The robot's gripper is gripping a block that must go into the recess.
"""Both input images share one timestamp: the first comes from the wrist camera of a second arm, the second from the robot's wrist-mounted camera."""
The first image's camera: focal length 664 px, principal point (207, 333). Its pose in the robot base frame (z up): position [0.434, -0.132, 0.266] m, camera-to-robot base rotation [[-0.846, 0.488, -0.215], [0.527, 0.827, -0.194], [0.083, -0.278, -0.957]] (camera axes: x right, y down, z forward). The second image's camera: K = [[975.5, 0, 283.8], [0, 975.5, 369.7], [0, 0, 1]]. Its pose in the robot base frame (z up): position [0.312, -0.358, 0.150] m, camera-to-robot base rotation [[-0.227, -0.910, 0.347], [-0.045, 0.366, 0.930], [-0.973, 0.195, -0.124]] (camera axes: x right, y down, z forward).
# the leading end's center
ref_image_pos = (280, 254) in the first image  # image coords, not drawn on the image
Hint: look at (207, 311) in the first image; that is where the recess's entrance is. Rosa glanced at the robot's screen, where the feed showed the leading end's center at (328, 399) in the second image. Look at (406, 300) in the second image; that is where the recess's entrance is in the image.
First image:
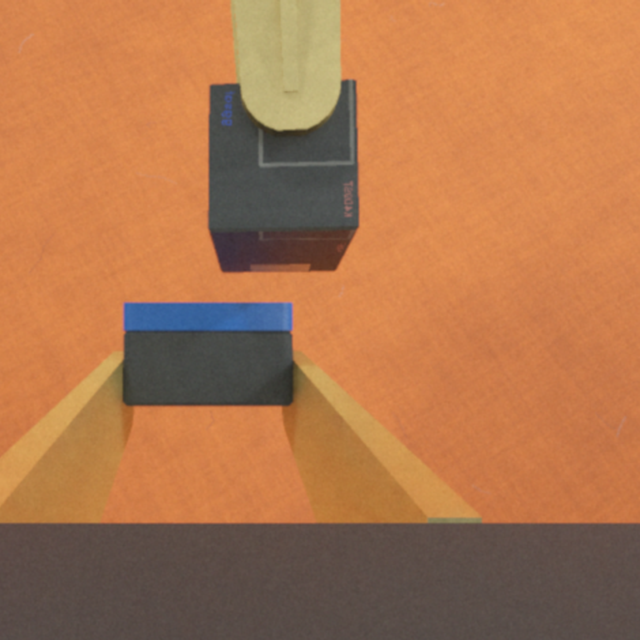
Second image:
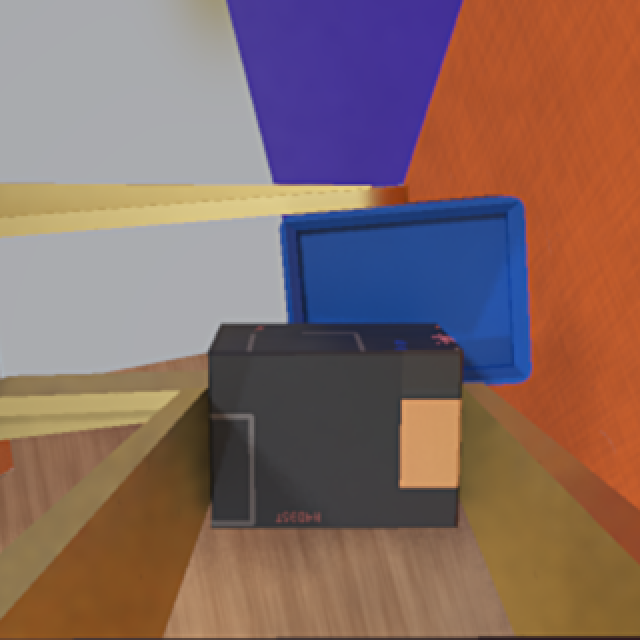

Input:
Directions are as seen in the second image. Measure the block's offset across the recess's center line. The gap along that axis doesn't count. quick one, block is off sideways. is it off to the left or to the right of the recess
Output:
to the left
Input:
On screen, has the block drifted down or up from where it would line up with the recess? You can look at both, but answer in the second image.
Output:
Down
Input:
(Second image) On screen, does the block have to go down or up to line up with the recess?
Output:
Up
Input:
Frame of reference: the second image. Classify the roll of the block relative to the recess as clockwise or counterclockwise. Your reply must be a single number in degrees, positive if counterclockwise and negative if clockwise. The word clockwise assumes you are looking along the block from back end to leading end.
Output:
-5
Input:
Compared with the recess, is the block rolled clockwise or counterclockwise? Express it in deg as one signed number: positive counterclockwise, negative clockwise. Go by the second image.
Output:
-5
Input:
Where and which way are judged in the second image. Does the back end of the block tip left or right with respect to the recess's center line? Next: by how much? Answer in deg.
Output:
4° right
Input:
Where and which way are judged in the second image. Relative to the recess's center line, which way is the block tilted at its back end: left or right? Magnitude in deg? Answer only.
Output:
4° right
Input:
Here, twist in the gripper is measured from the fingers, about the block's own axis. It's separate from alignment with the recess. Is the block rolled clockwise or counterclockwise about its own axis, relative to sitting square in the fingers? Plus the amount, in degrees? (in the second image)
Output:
1° clockwise
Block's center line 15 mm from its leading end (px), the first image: (280, 194)
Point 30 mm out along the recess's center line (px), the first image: (207, 201)
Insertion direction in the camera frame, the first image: [0.00, 1.00, -0.05]
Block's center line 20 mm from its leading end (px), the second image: (332, 423)
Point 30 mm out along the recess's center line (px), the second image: (414, 320)
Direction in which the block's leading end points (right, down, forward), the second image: [0.01, -0.19, 0.98]
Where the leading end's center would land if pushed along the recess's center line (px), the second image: (329, 386)
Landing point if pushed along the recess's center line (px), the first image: (280, 305)
